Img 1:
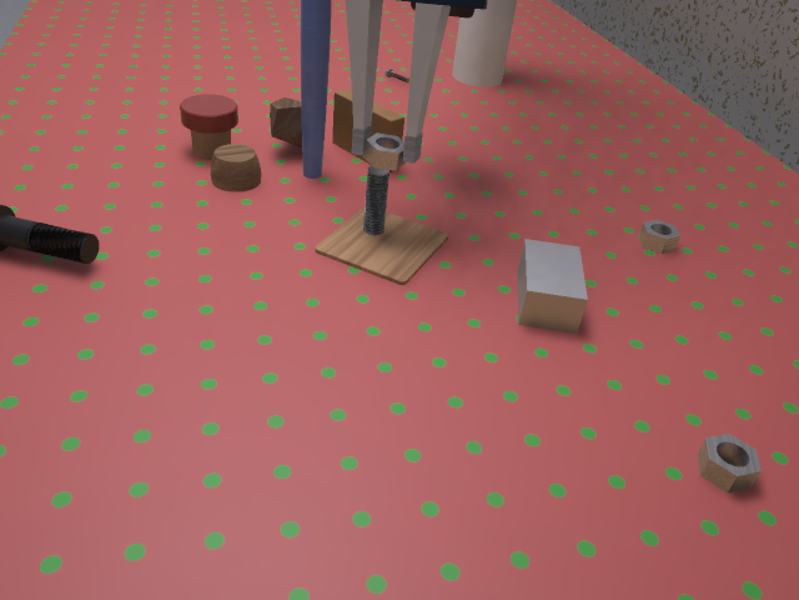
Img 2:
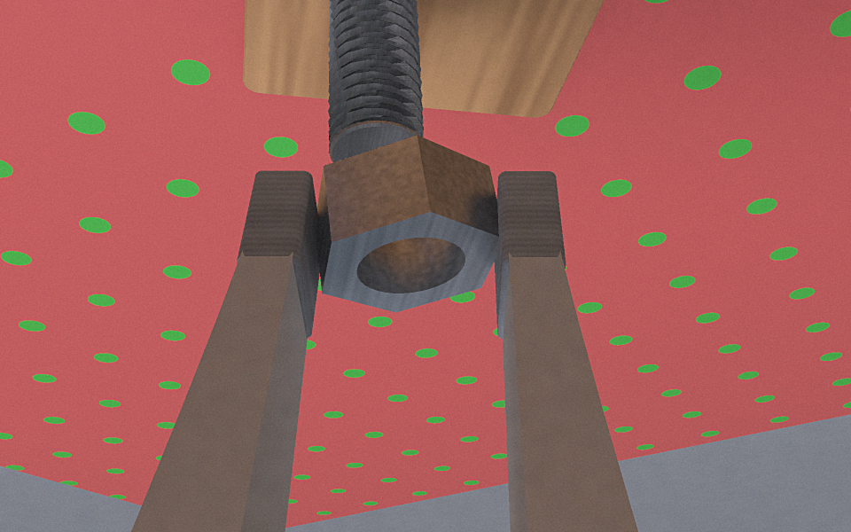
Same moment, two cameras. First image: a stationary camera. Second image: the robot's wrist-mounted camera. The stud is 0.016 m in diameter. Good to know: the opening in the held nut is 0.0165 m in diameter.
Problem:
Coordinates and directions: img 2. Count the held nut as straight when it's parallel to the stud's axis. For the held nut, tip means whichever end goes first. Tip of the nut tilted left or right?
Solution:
Left

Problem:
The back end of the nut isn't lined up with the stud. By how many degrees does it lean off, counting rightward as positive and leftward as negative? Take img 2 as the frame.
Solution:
+5°
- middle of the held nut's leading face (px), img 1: [384, 160]
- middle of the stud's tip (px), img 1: [378, 169]
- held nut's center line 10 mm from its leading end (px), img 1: [386, 147]
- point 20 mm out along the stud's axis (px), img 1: [380, 142]
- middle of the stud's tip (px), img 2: [376, 154]
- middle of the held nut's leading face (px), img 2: [399, 192]
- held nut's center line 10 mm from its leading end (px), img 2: [408, 246]
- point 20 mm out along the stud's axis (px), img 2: [379, 261]
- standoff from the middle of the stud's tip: 8 mm
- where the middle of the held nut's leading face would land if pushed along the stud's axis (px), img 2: [398, 154]
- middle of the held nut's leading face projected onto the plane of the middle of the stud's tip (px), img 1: [383, 170]
